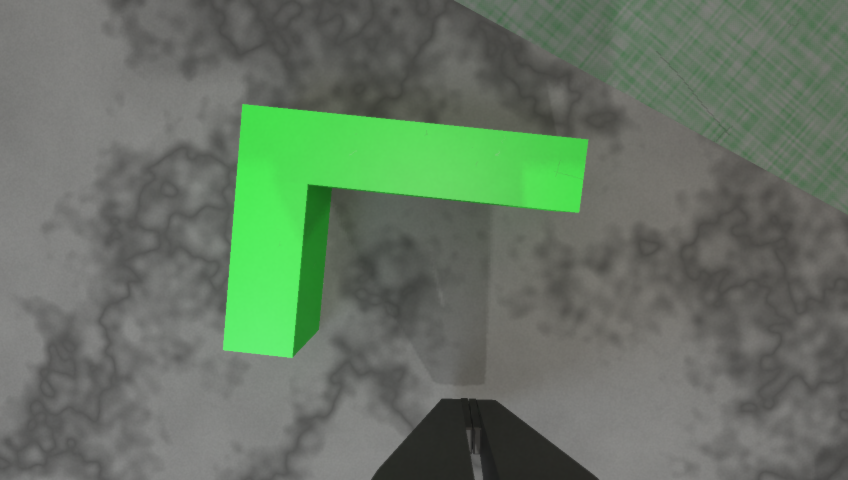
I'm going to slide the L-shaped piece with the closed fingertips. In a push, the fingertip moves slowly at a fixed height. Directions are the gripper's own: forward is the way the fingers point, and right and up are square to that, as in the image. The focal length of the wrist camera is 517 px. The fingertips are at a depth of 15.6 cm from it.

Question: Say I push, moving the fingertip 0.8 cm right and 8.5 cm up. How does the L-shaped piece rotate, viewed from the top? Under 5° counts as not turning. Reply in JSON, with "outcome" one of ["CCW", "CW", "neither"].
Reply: {"outcome": "CCW"}
